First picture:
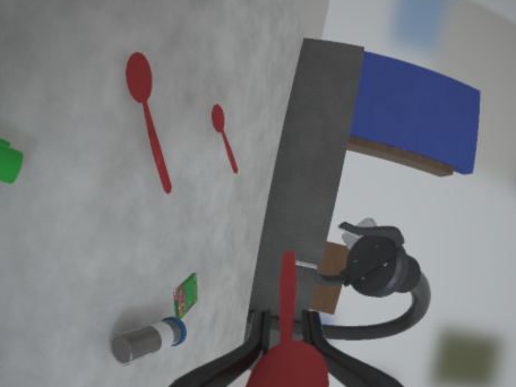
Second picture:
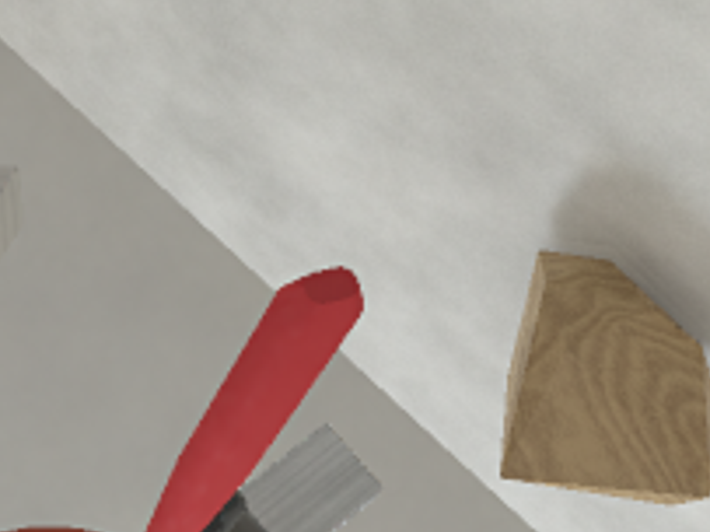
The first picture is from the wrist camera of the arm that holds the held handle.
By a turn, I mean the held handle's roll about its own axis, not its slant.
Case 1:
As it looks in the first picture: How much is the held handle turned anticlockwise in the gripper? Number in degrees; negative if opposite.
21

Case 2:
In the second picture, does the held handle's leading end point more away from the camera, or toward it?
Toward
